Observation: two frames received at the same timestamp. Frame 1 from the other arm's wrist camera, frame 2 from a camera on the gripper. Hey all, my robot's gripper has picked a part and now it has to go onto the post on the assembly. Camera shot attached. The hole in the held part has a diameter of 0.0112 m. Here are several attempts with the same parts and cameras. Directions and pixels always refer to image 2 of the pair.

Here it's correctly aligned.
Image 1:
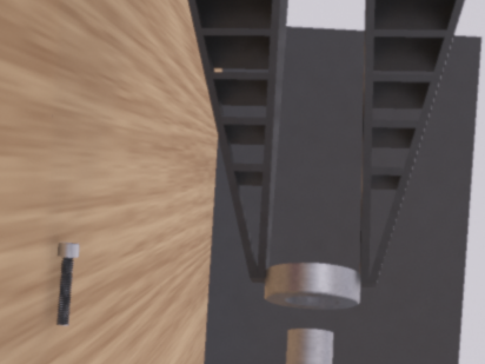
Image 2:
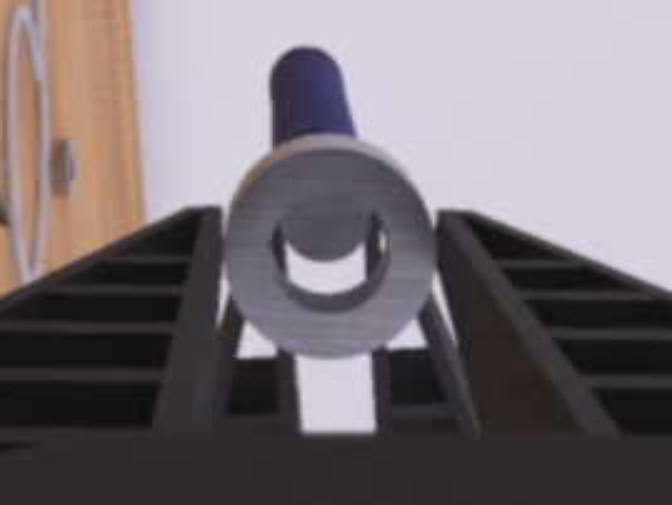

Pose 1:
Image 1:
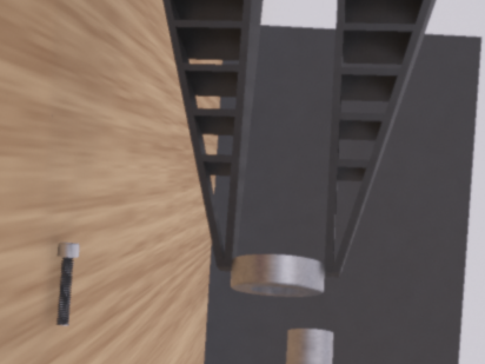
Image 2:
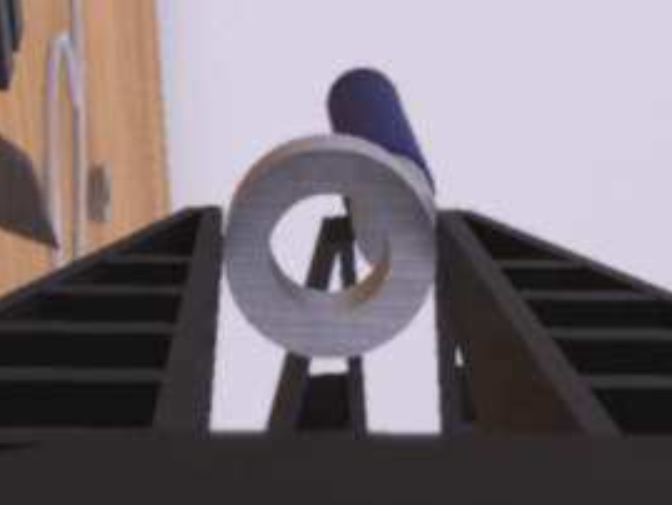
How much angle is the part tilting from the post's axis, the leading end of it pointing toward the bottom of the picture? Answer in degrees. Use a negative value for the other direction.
-3
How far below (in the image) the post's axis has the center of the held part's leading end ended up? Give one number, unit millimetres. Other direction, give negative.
-2.1

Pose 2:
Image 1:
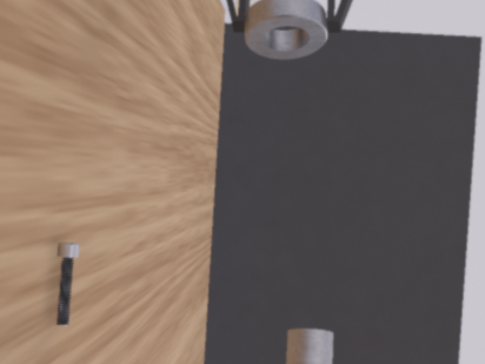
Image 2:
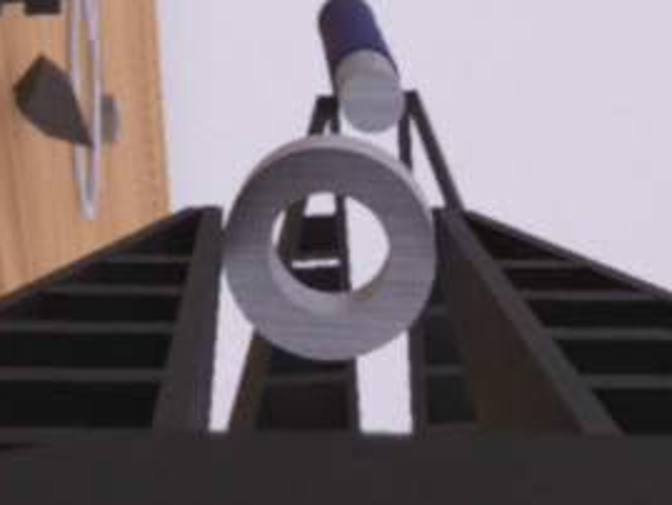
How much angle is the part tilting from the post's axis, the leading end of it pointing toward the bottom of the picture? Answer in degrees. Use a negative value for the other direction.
1
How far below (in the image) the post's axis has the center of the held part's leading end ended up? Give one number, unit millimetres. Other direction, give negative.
-1.8

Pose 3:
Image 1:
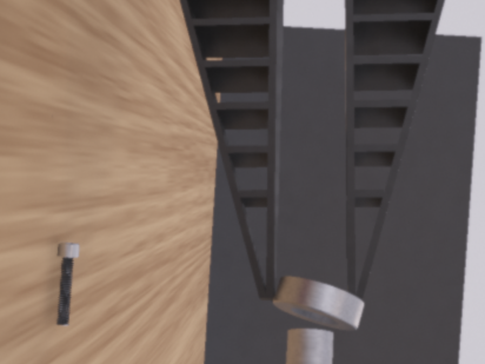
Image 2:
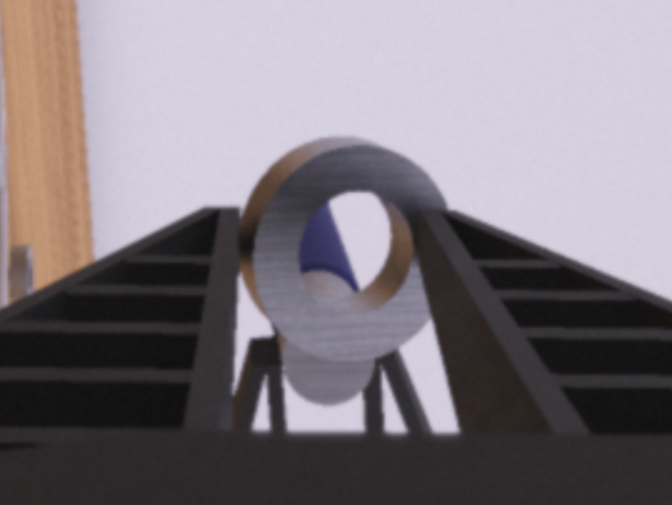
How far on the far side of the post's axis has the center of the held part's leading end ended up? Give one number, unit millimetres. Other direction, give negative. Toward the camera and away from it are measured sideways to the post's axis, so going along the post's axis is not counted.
-12.4
